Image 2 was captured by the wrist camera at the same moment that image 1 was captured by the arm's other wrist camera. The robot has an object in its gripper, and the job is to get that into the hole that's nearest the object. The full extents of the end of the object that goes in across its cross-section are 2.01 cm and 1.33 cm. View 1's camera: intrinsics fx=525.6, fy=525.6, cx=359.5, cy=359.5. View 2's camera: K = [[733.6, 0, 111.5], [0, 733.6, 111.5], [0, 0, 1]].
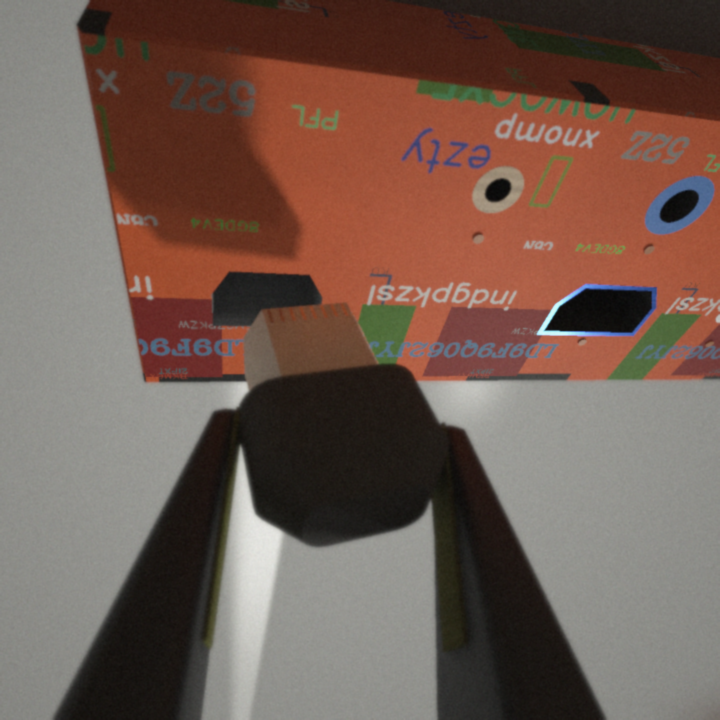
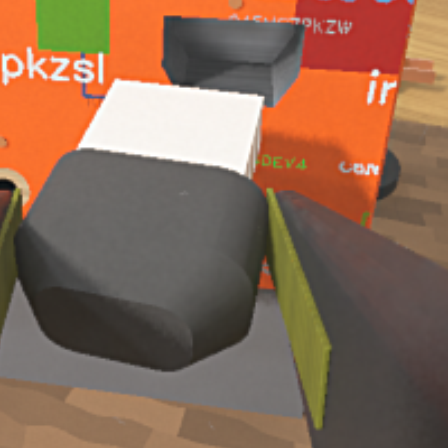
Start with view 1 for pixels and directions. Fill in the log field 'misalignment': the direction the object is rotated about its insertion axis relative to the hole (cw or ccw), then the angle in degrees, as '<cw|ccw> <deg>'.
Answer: ccw 2
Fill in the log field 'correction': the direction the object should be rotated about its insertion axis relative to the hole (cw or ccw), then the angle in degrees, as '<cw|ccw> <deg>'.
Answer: cw 2
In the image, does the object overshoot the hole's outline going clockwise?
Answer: No.
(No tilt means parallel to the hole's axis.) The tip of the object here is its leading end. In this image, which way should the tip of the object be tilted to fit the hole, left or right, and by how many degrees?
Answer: Right, 9 degrees
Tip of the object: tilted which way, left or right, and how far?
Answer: 9° to the left
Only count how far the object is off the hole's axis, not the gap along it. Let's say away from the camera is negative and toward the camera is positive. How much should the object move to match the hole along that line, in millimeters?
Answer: -3.6 mm
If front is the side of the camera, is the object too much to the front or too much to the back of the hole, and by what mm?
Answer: Too much to the front, 3.6 mm.
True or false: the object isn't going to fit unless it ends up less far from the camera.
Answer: False
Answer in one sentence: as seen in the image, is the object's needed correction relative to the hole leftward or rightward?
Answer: Its needed correction is leftward.
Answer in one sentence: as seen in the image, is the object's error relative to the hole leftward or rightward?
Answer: Its error is rightward.
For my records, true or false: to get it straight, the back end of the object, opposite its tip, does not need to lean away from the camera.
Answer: False
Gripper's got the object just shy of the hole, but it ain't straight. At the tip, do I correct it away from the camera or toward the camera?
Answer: Toward
